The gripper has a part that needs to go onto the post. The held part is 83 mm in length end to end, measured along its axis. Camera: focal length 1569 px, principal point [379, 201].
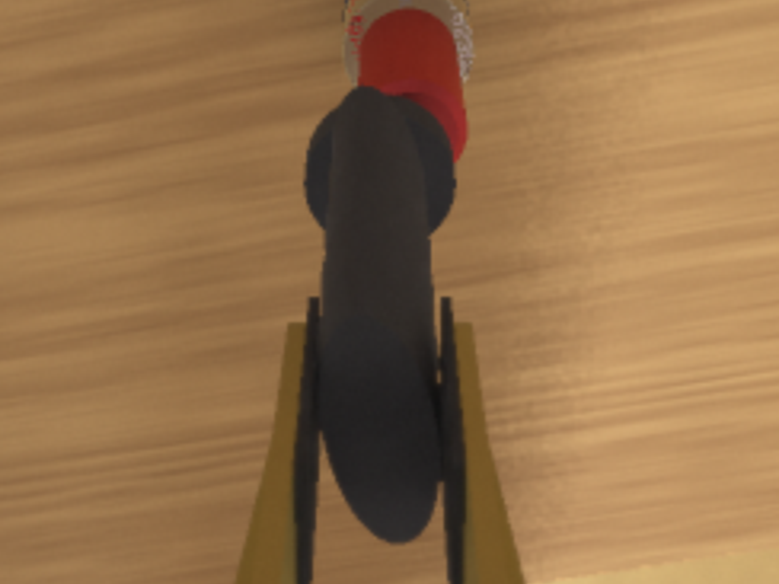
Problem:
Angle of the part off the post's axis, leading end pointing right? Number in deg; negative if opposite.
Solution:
0
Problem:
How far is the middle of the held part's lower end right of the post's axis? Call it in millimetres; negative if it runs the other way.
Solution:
-5.5
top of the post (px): [412, 135]
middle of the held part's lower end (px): [379, 162]
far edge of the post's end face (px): [413, 177]
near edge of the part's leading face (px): [377, 93]
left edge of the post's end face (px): [366, 136]
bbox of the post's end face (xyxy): [366, 92, 457, 177]
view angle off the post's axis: 21°
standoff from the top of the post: 10.0 mm
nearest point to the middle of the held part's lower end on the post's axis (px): [413, 157]
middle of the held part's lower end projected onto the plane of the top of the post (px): [379, 140]
